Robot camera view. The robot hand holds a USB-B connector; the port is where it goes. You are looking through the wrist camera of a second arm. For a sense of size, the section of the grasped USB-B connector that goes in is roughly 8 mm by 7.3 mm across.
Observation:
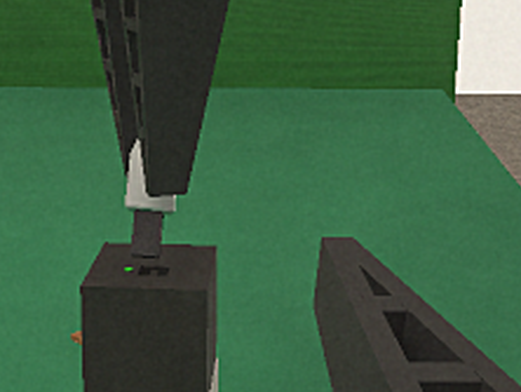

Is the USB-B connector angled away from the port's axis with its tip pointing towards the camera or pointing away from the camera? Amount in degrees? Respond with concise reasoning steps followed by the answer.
If it were straight, the USB-B connector would be seen about 72° from end-on
It's seen about 93° from end-on
Its tail end leans 93 - 72 = 21° away from the camera, so its tip points towards the camera
Answer: 21° towards
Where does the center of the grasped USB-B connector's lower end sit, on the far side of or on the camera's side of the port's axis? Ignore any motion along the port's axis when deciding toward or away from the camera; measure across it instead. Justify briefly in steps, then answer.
Tip at x=145, y=257, port at x=153, y=271
Gap along the axis ≈ 5.4 mm
Pushed straight in, it lands at x=145, y=276
Its miss has a component of 5.4 px towards the camera
Scale that way ≈ 1.2 px/mm
Offset = 5.4 / 1.2 = 4.5 mm
Answer: Camera's side
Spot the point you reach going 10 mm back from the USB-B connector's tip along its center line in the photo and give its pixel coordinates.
x=148, y=219
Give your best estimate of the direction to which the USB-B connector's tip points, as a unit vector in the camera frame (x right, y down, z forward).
[-0.10, 0.99, -0.06]
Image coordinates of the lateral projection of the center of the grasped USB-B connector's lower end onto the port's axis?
x=153, y=252
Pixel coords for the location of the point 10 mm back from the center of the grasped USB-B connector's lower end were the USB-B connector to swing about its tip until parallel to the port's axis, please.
x=144, y=220
